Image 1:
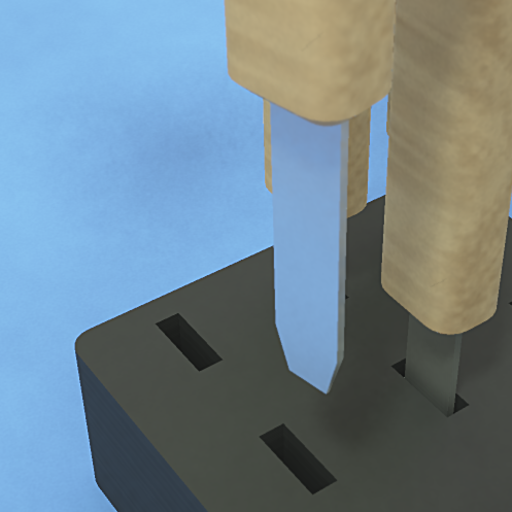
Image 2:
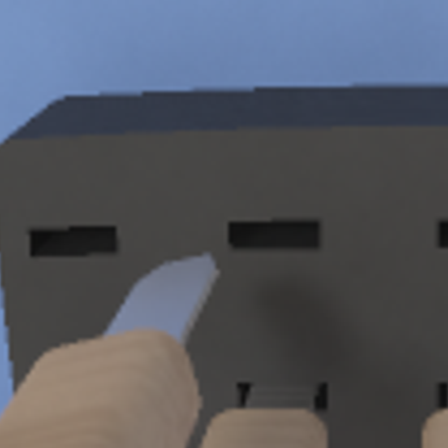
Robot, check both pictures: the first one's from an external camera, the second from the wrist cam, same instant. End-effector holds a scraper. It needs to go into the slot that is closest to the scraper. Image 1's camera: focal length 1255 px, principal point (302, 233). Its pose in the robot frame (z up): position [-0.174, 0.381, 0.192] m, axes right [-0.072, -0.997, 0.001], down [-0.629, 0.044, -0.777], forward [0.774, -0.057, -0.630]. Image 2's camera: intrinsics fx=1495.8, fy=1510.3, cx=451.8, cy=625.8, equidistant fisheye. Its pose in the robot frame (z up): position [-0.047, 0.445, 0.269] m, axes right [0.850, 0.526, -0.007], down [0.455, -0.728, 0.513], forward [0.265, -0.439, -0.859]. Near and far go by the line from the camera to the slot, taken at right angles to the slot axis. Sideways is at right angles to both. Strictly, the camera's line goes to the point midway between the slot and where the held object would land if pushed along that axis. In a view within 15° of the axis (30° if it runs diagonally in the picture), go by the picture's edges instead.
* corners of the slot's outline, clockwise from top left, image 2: (228, 221), (320, 219), (321, 249), (229, 251)
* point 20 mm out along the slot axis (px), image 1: (297, 372)
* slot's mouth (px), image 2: (274, 235)
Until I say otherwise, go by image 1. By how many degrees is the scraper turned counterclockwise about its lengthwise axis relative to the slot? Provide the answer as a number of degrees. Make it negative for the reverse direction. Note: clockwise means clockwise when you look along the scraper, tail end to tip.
11
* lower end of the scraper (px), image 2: (186, 261)
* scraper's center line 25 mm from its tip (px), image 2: (155, 317)
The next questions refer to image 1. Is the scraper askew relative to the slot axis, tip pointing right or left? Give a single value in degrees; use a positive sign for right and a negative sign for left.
0
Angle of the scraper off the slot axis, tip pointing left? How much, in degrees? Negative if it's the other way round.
0
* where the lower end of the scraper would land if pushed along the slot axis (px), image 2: (216, 209)
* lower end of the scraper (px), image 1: (309, 380)
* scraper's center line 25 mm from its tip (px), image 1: (308, 246)
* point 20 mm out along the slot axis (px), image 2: (259, 272)
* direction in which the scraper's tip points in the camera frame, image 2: [0.00, -0.51, 0.86]
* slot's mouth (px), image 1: (297, 458)
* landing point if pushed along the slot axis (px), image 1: (308, 508)
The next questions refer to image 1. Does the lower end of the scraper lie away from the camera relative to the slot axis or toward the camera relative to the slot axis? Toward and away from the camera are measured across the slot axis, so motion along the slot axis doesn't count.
toward
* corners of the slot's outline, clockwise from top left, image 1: (258, 436), (283, 423), (337, 480), (312, 494)
